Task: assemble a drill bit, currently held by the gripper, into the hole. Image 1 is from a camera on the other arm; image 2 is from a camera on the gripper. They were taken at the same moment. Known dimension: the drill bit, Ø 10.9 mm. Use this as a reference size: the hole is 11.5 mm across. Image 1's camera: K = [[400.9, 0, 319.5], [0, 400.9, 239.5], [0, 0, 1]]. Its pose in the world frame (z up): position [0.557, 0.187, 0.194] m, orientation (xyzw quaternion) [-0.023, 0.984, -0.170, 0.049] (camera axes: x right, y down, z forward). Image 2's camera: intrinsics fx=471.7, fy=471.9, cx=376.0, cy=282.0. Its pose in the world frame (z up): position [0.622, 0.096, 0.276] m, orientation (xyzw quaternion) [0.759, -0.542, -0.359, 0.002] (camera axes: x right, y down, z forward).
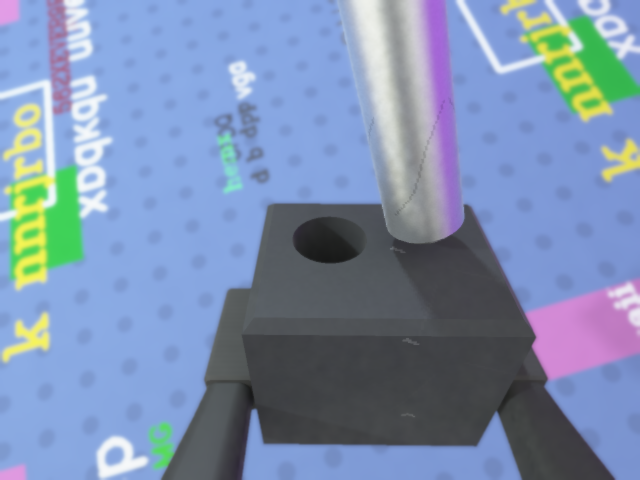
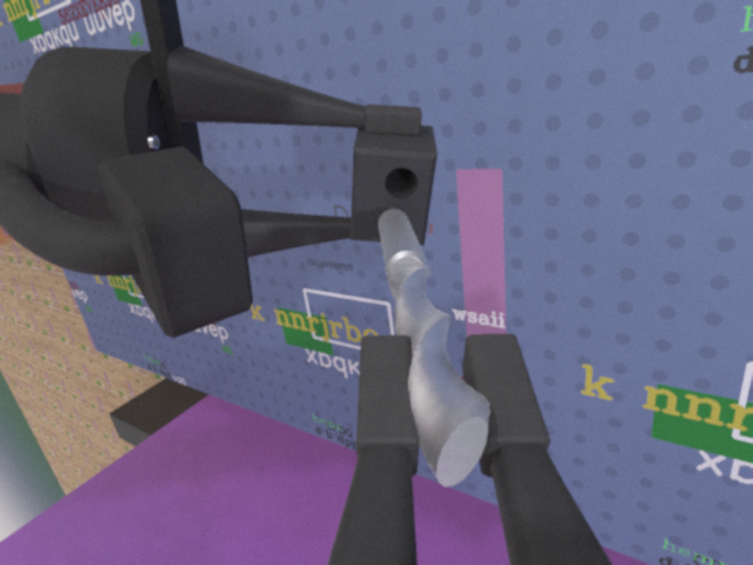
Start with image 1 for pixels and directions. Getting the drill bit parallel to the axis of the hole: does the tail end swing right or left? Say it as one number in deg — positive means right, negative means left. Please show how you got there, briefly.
Leading end at (425, 225)
20 mm back along its center line: (404, 88)
If it were straight, that would be at (454, 85)
The difference has a component of 48.8 px left
At about 8.83 px/mm, that's 48.8 / 8.83 = 5.5 mm
Its tail end leans asin(5.5 / 20) = 16° that way, so its leading end points right
Answer: 16
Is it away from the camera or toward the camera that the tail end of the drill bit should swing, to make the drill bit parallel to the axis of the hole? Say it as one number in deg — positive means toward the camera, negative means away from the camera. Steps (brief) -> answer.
If it were straight, the drill bit would be seen about 54° from end-on
It's seen about 54° from end-on
Its tail end leans 54 - 54 = 0°
Answer: 0
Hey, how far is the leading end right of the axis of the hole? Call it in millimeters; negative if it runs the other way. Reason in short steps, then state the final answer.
Leading end at (425, 225), hole at (329, 238)
Gap along the axis ≈ 3.8 mm
Pushed straight in, it lands at (421, 245)
Its miss has a component of 91.7 px right
Scale that way ≈ 6.59 px/mm
Offset = 91.7 / 6.59 = 13.9 mm
Answer: 13.9
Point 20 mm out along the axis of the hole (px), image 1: (332, 112)
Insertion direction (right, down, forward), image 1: [0.00, 0.78, 0.63]
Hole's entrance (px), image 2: (401, 183)
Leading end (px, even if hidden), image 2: (393, 223)
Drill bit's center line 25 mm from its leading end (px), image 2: (398, 241)
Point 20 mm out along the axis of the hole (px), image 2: (401, 209)
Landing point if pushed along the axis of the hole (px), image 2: (393, 218)
